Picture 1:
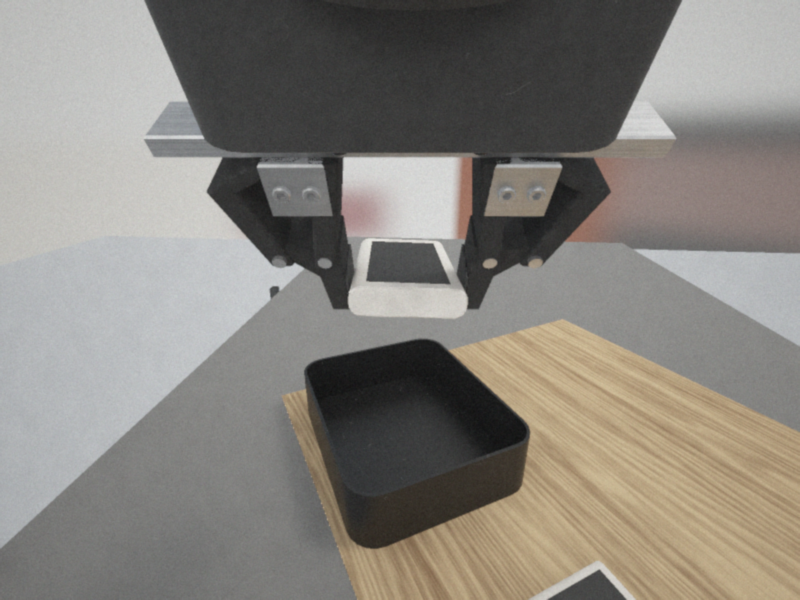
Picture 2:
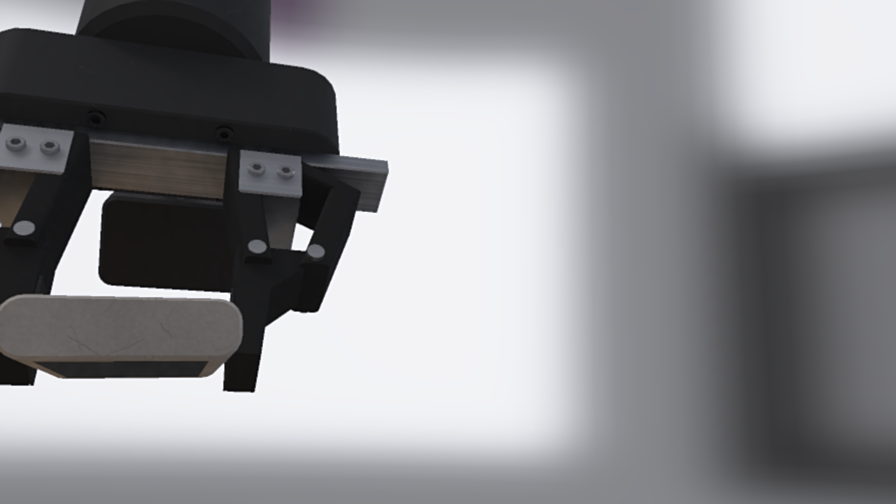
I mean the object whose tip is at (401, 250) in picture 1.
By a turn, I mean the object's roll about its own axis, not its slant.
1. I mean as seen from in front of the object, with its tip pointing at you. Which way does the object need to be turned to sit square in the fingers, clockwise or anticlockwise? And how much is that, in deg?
Clockwise, 3°
